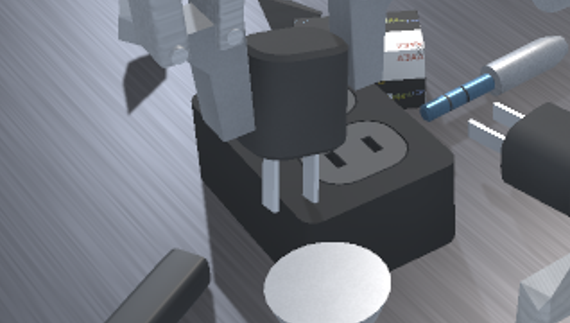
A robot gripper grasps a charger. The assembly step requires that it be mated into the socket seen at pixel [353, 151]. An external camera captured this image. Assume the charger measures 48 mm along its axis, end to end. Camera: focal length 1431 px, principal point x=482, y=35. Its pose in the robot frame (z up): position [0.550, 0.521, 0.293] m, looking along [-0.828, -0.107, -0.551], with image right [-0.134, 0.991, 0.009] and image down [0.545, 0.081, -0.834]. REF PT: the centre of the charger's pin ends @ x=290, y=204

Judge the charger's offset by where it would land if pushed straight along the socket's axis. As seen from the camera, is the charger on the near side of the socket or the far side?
near

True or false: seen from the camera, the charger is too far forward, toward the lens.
True

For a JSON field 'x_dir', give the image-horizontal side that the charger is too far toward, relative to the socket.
left

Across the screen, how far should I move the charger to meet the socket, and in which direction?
19.0 mm to the right

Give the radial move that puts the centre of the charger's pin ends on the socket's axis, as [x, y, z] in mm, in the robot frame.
[-28.5, 11.9, 0.0]

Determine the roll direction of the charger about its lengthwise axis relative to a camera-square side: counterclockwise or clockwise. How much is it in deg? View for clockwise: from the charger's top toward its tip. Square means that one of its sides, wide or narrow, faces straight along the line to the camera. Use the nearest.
30° counterclockwise

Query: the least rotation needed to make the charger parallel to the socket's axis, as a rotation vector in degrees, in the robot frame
[1, 16, 0]

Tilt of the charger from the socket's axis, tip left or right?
Left

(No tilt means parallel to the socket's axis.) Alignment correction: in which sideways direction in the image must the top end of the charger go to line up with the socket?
Left

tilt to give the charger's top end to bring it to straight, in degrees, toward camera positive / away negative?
+16°

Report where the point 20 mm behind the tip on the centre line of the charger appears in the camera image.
x=291, y=137

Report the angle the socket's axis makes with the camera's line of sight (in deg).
52

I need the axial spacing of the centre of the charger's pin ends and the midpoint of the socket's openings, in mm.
2.0

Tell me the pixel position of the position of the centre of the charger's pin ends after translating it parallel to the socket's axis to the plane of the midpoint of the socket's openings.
x=291, y=210

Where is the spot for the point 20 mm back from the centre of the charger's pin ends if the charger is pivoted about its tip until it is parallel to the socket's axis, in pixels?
x=285, y=147
